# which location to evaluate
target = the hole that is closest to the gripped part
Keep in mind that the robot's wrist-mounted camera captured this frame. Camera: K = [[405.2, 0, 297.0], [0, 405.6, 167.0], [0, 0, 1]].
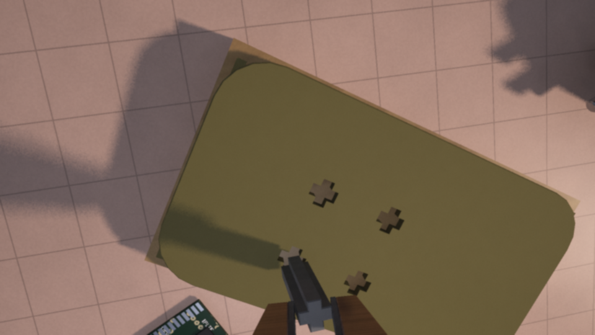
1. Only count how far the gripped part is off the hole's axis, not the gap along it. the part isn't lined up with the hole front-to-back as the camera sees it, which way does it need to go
forward, toward the camera
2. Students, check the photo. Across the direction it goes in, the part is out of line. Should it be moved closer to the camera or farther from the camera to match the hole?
Closer
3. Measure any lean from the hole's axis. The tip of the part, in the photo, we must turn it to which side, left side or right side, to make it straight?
right
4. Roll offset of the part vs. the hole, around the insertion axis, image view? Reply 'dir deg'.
ccw 30.3
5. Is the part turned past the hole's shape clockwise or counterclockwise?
counterclockwise
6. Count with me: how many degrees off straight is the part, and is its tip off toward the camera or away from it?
3.2 degrees, away from the camera.
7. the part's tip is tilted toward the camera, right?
no
